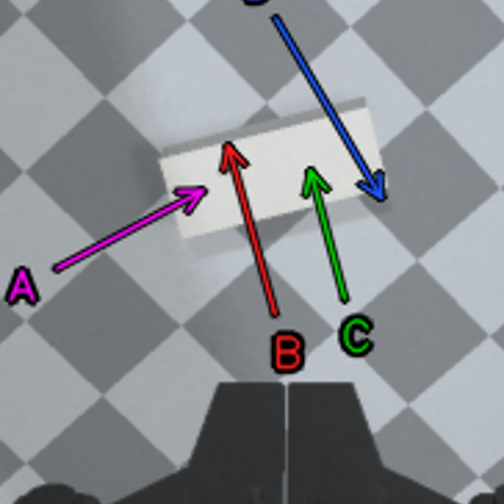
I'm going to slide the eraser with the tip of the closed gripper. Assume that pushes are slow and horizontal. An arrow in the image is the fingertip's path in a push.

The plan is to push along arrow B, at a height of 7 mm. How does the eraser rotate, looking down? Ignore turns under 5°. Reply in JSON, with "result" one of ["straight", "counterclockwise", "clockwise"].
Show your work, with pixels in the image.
The push goes from [275, 314] to [228, 146].
In the image, it goes mostly up.
The center of mass is at [274, 166].
The push's line passes left of the center of mass.
Pushing up, left of the center of mass, turns it clockwise.
Answer: {"result": "clockwise"}
